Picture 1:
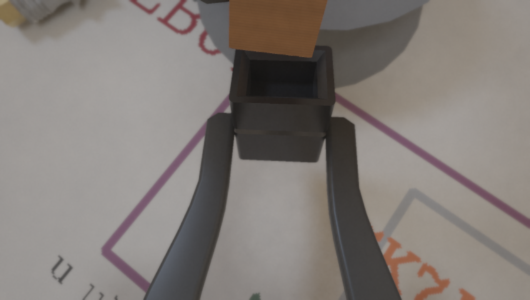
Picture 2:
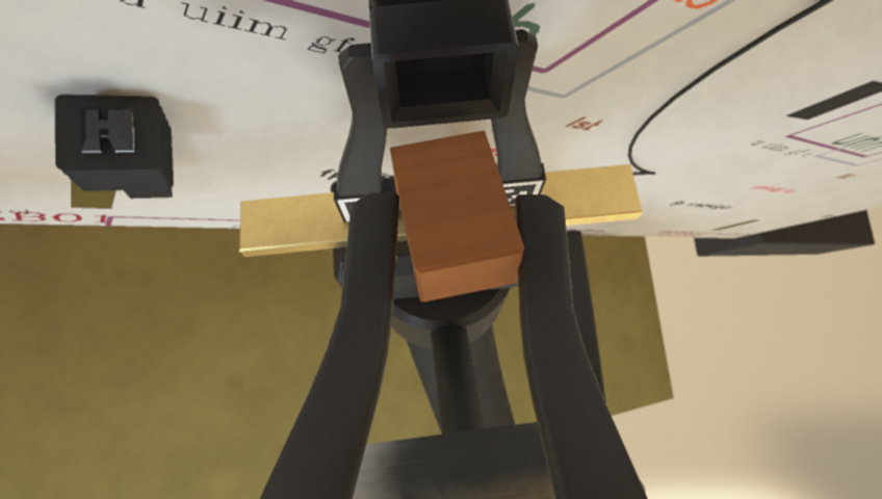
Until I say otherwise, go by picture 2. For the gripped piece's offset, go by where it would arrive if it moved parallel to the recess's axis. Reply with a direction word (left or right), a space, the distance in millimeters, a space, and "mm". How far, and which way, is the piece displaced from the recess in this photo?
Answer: left 2.7 mm
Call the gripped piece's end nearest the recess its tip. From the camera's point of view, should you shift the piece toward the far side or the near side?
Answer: The near side
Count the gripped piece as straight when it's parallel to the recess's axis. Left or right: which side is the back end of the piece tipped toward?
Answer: Right
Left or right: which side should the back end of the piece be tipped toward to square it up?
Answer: Left
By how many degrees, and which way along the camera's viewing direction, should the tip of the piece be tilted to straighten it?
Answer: 5° toward the camera
